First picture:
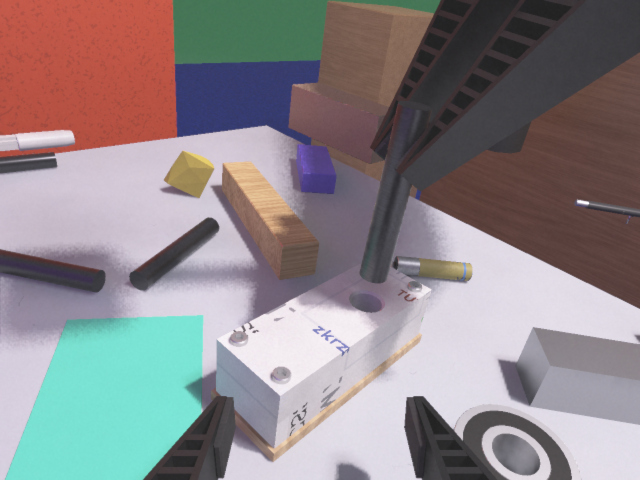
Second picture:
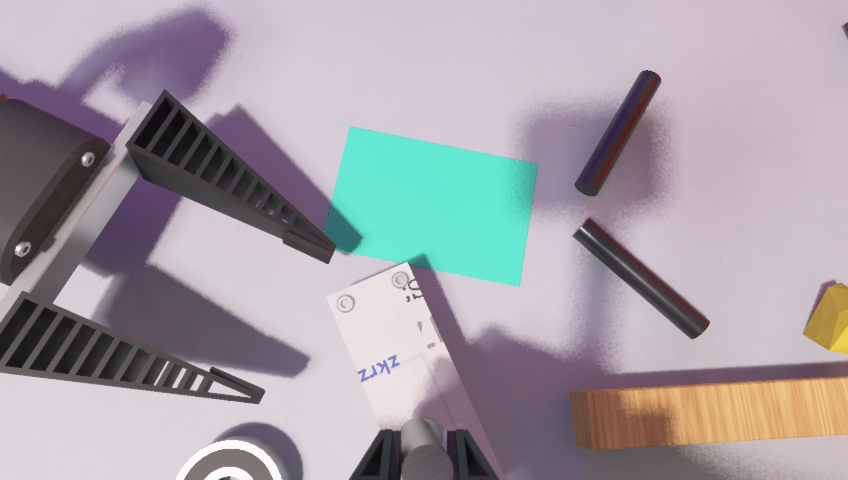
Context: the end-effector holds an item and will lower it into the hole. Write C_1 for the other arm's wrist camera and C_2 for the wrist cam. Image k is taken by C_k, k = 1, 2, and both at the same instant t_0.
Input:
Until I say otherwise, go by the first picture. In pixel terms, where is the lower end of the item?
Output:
[373, 275]
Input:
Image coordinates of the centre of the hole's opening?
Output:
[367, 301]
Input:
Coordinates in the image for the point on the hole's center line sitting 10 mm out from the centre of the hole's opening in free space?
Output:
[371, 281]
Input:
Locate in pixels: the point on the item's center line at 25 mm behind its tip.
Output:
[387, 218]
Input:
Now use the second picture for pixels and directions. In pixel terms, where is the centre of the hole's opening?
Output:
[425, 438]
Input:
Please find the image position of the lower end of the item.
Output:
[416, 435]
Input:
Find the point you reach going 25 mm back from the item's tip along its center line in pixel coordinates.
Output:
[419, 445]
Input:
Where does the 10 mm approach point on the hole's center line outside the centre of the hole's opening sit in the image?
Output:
[427, 441]
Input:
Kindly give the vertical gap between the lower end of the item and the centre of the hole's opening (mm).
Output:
16
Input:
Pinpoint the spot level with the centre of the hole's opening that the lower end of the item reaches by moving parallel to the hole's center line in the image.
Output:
[414, 431]
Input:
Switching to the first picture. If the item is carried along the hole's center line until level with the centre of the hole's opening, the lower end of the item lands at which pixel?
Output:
[366, 307]
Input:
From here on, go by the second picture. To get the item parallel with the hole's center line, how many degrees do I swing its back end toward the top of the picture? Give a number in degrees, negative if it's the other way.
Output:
1
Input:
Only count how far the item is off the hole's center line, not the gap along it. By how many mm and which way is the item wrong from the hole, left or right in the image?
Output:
4 mm left
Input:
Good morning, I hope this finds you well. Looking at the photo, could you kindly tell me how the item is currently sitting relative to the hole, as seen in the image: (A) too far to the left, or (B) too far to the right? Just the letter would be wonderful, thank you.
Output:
A
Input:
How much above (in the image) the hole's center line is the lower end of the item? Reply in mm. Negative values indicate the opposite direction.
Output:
2
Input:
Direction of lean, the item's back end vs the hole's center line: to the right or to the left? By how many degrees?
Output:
0°
